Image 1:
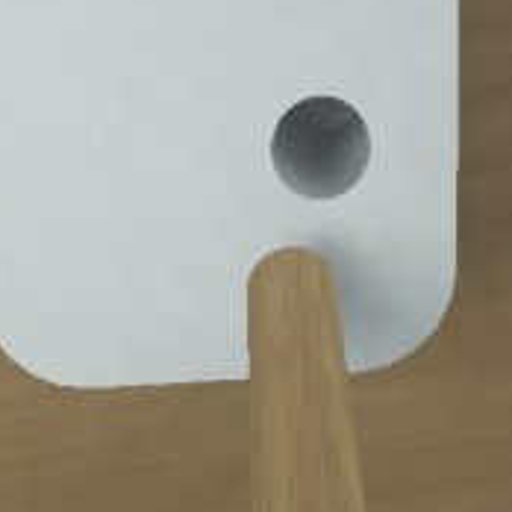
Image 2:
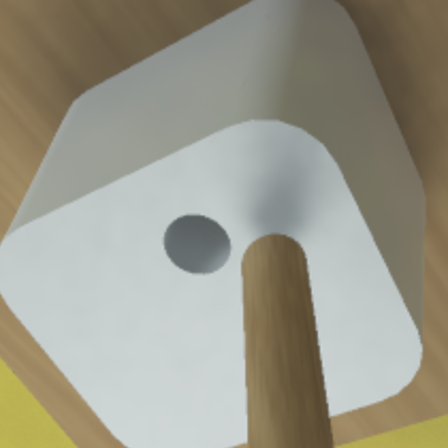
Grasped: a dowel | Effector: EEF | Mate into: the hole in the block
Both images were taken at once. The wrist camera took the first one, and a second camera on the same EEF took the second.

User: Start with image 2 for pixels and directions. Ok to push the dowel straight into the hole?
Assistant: No. Swing the dowel's tail end 7° left and 9° away from the camera, pivoting on its tip. Shift the dowel 10.1 mm left and 4.5 mm away from the camera. Then guide it straight in.
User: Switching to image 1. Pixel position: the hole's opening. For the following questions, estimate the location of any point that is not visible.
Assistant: (320, 148)
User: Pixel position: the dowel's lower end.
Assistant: (291, 289)
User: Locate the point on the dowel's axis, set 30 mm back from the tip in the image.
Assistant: (305, 480)
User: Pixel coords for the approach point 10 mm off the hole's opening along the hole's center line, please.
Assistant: (320, 172)
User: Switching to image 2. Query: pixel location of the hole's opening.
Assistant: (197, 245)
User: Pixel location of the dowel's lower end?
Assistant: (274, 265)
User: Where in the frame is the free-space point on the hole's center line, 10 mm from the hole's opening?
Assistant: (184, 290)
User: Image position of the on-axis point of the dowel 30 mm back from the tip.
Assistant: (286, 402)
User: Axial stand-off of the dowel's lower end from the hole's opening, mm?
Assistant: 6.7 mm
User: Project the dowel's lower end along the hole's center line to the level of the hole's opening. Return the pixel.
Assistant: (279, 234)
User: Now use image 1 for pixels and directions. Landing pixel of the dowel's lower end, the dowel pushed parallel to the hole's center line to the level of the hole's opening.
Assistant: (293, 268)
